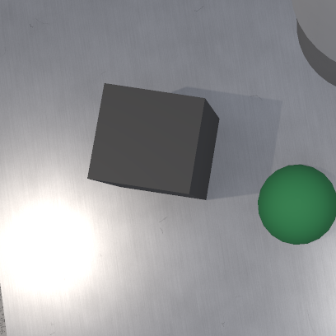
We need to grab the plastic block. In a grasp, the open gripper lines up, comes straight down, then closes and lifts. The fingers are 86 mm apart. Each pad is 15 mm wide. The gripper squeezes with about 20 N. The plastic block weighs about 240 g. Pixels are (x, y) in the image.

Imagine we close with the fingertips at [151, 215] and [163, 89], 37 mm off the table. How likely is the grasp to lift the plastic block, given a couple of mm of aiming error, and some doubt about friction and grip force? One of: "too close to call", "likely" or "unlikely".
likely
